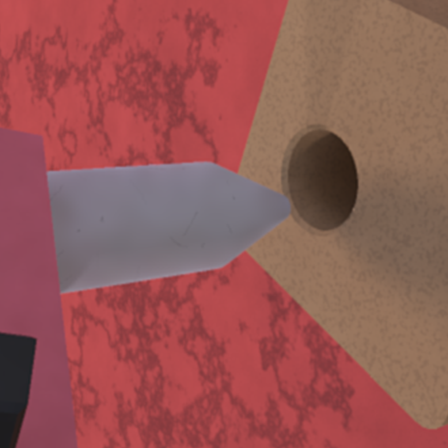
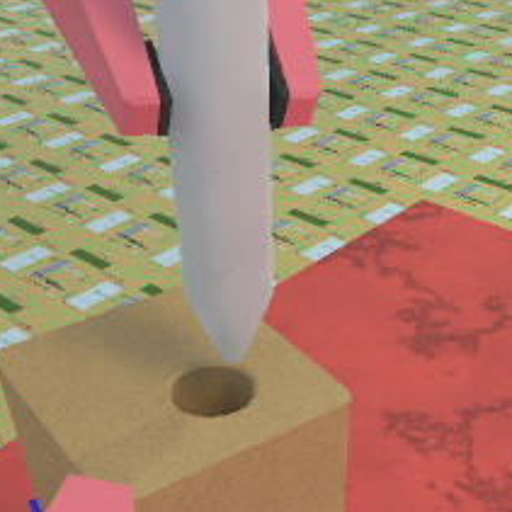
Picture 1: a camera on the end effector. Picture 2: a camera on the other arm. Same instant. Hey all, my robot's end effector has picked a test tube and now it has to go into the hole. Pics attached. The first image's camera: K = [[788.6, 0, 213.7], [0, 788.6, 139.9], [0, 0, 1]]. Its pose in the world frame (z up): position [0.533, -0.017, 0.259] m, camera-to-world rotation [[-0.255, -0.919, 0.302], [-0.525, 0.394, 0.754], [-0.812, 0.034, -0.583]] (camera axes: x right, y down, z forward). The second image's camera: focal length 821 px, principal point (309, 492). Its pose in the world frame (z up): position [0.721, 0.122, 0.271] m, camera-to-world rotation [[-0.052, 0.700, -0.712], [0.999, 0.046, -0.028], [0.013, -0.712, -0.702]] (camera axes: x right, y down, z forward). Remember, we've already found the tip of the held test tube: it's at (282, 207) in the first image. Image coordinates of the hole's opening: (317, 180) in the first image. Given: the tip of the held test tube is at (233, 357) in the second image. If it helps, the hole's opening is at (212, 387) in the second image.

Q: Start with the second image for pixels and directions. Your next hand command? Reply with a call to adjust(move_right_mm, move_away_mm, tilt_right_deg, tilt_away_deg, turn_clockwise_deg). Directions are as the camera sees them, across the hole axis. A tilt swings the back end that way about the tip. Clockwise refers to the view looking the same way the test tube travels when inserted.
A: adjust(-5.3, -2.4, 0, 0, 0)
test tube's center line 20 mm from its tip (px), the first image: (197, 216)
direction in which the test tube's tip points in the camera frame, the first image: [0.81, -0.03, 0.58]
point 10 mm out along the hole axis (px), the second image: (209, 352)
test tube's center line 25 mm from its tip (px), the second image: (226, 259)
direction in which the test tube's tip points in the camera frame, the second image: [-0.01, 0.71, 0.70]
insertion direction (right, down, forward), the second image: [-0.01, 0.71, 0.70]
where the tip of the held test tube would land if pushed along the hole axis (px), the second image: (234, 379)
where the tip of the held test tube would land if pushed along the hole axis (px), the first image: (307, 204)
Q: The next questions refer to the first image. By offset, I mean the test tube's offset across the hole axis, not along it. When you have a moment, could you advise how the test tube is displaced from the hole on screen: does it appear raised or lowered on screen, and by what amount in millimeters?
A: Lowered, 5 mm
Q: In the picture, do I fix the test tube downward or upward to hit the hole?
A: Fix it upward in the picture.
